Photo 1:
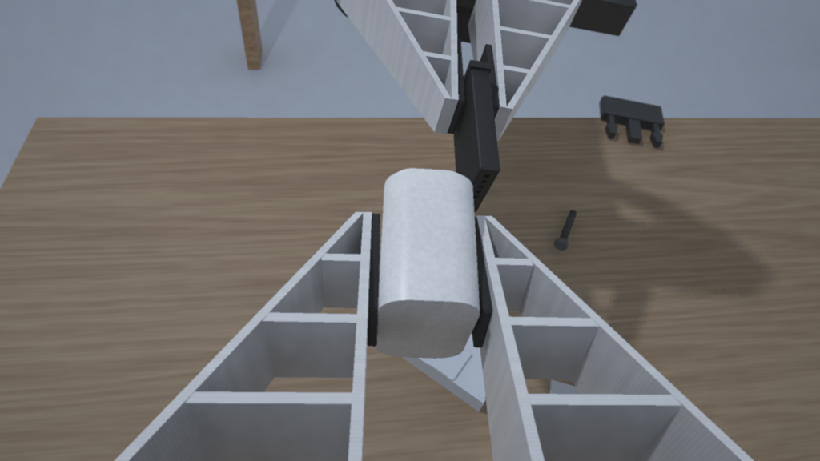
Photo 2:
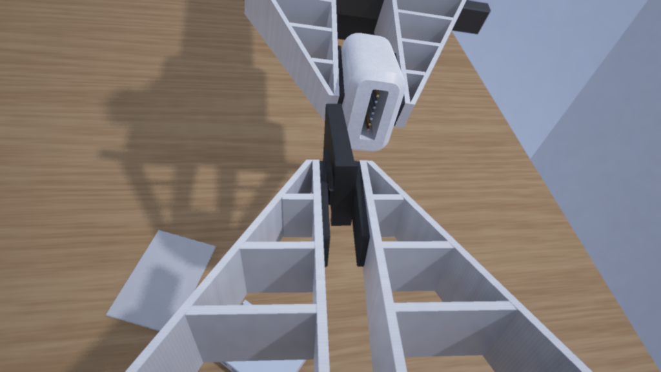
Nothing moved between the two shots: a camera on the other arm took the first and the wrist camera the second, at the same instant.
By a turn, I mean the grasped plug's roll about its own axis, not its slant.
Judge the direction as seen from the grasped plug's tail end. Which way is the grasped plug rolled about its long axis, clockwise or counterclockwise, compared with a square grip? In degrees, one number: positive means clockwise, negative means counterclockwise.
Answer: 0
